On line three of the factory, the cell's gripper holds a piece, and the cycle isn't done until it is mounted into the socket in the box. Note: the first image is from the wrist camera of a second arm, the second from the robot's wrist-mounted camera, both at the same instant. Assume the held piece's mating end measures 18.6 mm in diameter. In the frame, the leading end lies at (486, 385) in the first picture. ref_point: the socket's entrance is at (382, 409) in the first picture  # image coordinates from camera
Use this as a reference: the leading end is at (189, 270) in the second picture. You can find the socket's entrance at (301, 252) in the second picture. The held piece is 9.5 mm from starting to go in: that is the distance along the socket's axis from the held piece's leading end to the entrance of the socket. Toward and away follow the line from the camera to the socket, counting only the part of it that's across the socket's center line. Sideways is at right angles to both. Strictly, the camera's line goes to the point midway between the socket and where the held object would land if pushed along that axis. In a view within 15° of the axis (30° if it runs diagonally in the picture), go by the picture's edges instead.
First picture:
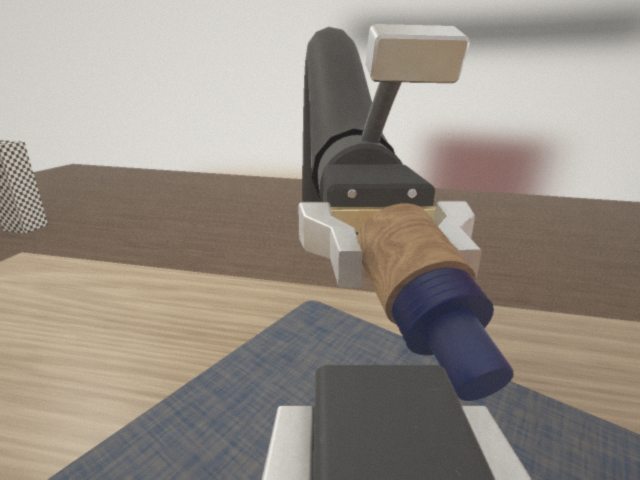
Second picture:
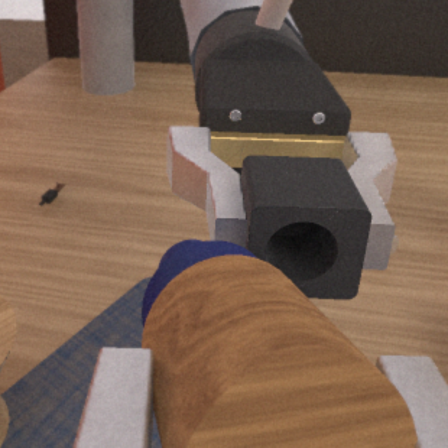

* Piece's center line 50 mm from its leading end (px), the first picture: (415, 271)
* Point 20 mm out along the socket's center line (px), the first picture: (372, 360)
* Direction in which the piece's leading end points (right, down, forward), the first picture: [0.23, 0.62, -0.75]
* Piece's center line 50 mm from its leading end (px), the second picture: (248, 378)
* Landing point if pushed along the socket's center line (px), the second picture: (189, 249)
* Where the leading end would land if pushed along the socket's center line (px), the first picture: (501, 411)
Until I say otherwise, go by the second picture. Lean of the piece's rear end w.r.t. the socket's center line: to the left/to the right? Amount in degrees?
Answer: Right, 16 degrees
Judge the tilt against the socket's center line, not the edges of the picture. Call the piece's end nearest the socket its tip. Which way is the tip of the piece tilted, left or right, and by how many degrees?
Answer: Left, 16 degrees
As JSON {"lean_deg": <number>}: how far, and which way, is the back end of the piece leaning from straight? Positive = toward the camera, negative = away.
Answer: {"lean_deg": 15}
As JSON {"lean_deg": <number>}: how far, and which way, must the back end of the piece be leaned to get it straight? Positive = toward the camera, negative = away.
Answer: {"lean_deg": -15}
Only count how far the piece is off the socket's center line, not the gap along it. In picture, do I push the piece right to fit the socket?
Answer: Yes
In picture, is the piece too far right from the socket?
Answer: No
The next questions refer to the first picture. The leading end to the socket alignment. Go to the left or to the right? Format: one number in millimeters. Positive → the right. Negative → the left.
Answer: -30
